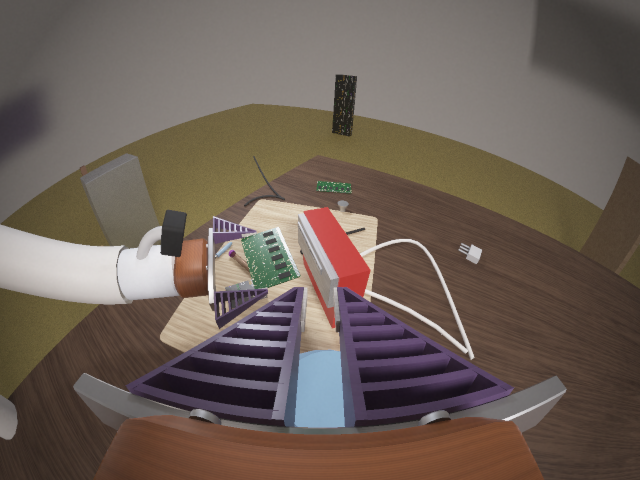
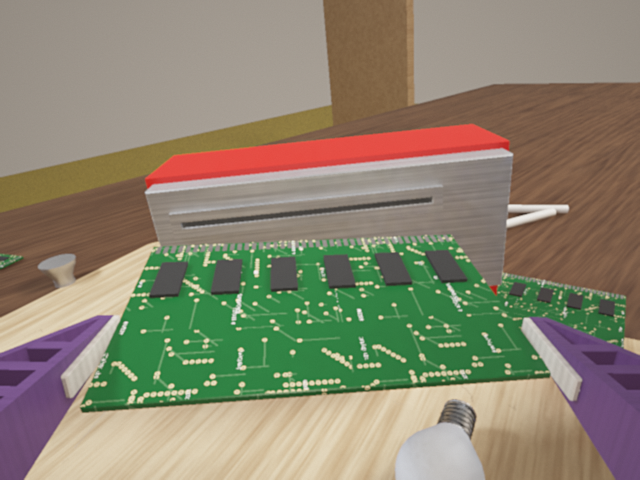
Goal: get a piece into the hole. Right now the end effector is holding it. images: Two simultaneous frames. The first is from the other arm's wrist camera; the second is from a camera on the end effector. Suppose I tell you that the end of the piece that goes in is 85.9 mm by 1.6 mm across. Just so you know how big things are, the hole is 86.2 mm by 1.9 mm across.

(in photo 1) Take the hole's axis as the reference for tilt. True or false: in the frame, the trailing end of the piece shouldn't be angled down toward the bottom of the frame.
True
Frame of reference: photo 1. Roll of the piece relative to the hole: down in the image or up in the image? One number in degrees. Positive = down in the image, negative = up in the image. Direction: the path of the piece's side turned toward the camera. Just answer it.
6
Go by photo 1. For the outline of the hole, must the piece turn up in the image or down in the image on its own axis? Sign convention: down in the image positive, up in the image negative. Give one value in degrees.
-6
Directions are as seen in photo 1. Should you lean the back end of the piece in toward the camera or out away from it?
toward
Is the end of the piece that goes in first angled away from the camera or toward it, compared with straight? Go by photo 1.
toward
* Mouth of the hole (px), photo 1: (307, 245)
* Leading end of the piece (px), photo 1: (288, 249)
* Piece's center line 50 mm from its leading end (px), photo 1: (249, 262)
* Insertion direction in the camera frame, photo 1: [0.94, -0.18, 0.29]
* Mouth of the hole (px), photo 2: (306, 212)
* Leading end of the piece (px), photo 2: (307, 242)
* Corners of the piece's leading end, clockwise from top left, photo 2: (161, 246), (444, 234), (443, 239), (162, 250)
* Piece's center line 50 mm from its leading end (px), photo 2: (326, 378)
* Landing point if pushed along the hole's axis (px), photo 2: (306, 212)
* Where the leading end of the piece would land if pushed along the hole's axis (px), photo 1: (307, 245)
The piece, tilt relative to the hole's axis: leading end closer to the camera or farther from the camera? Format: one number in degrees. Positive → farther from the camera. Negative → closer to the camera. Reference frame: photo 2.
-6
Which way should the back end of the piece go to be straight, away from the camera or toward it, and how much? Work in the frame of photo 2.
Toward the camera, 6 degrees.
